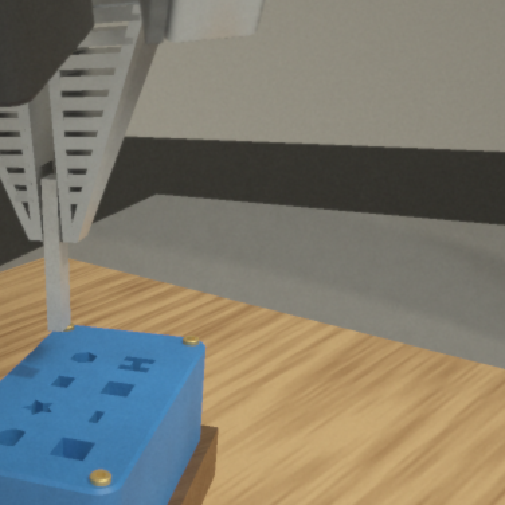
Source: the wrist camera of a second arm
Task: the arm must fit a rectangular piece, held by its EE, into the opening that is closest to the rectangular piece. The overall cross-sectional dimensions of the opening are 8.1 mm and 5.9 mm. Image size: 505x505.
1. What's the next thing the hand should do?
It's lined up and straight, so push it straight in.

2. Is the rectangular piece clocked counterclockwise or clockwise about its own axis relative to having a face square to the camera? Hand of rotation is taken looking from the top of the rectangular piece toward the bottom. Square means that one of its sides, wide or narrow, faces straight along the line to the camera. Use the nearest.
Clockwise
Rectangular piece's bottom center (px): [59, 327]
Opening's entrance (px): [62, 380]
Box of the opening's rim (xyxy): [49, 374, 75, 387]
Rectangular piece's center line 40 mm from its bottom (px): [54, 199]
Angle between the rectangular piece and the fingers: 0°
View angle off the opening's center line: 64°
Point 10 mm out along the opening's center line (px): [61, 353]
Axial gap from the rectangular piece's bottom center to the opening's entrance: 18.8 mm
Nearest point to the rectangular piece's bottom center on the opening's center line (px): [60, 327]
